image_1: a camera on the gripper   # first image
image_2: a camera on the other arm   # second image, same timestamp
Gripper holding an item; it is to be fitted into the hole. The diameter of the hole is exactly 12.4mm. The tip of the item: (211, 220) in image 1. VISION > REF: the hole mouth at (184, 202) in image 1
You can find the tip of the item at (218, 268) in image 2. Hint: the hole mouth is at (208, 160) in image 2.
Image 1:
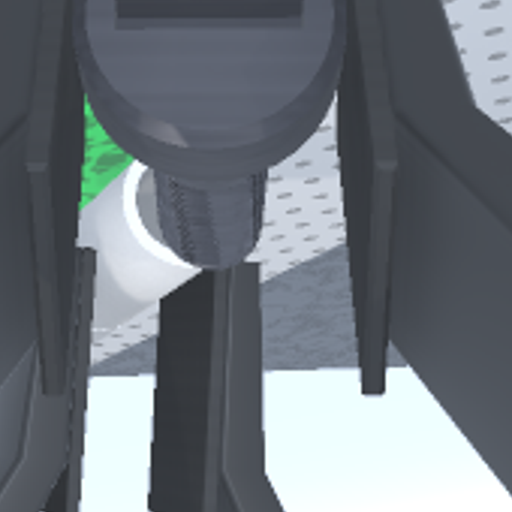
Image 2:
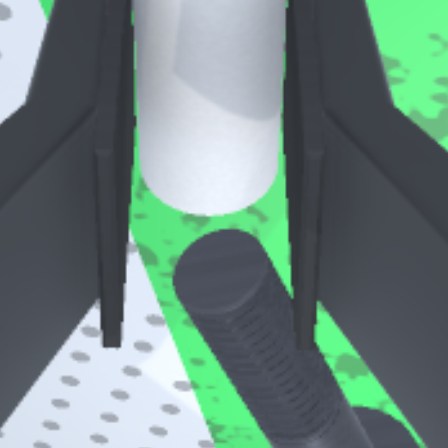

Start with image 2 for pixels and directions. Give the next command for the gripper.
Swing the item's tail end 20° left, pivoting on its tip. Shift the item 1.2 mm left and 5.6 mm away from the camera. Then guide it straight in.
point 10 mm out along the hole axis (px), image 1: (212, 179)
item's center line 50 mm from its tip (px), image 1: (209, 65)
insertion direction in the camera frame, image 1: [-0.29, 0.38, 0.88]
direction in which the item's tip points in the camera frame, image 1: [0.04, 0.41, 0.91]
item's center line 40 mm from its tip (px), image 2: (317, 436)
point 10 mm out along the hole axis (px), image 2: (208, 215)
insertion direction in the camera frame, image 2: [-0.01, -0.73, -0.69]
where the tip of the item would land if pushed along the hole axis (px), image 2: (219, 199)
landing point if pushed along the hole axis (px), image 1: (175, 246)
